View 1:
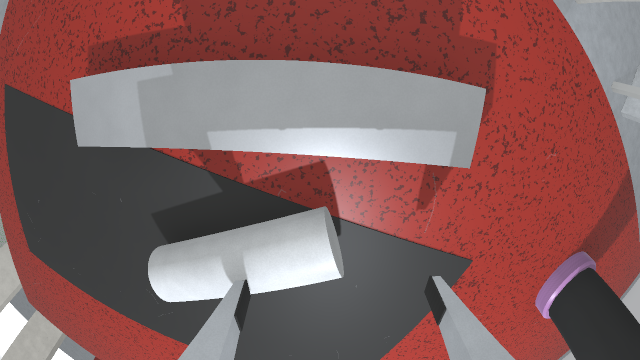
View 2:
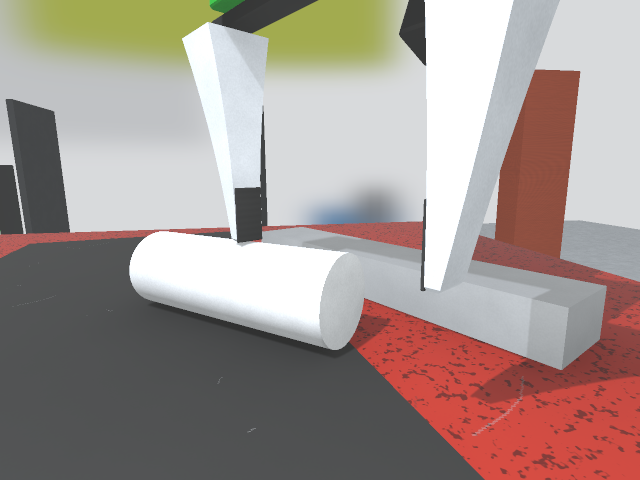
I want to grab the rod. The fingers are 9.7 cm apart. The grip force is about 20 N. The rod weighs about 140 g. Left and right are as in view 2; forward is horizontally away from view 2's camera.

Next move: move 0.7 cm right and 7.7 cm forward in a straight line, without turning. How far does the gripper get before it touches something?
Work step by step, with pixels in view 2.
Path of the gripper's tip: [319, 257] to [331, 227]
Height above the table: 4.2 cm to 4.2 cm
Nothing is in the way.
Answer: All the way
